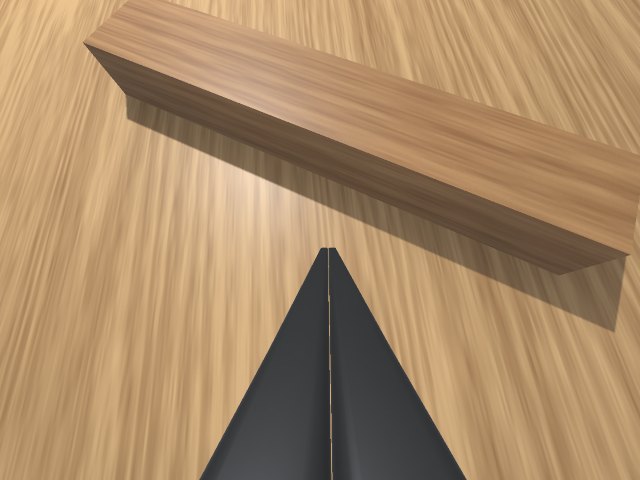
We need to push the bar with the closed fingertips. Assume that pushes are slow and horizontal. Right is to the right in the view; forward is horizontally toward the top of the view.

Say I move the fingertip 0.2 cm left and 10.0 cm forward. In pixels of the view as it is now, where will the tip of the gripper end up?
[321, 66]

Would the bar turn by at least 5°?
No
